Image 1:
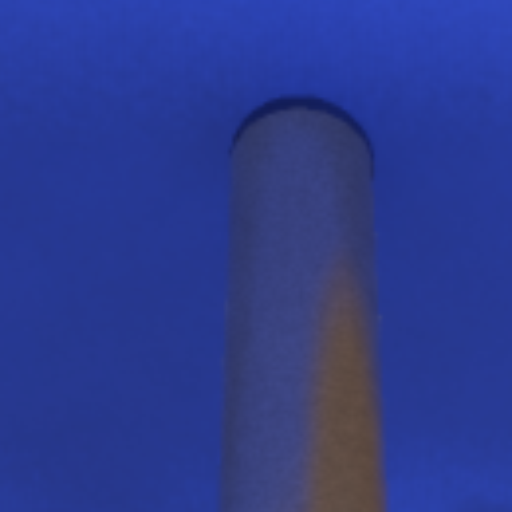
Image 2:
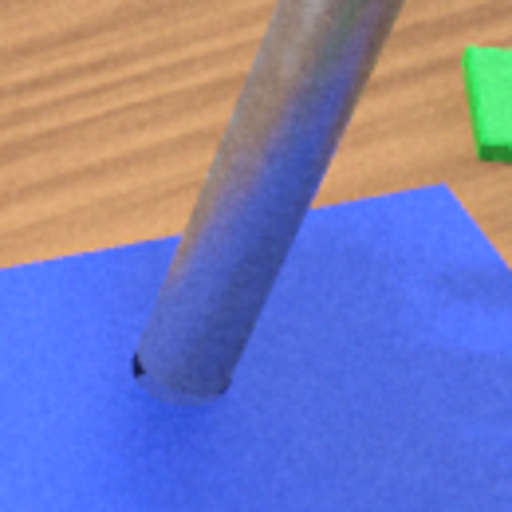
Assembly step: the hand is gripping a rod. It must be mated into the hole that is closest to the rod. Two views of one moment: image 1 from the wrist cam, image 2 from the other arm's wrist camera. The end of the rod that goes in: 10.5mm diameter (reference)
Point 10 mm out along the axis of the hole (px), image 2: [197, 299]
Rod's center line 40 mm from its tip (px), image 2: [328, 28]
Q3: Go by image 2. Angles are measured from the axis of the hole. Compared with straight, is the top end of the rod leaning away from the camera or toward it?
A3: Away
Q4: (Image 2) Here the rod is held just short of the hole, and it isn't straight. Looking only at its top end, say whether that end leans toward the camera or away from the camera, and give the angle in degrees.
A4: Away from the camera, 6°
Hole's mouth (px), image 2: [182, 369]
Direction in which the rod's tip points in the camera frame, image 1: [-0.16, -0.66, 0.74]
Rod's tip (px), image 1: [301, 168]
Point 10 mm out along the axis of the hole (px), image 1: [293, 215]
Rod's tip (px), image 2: [183, 361]
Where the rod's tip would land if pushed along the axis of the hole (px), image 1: [302, 162]
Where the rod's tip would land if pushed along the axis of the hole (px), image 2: [182, 369]
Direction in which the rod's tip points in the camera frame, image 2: [-0.24, 0.66, 0.71]
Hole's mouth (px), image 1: [302, 162]
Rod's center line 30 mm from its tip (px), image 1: [303, 421]
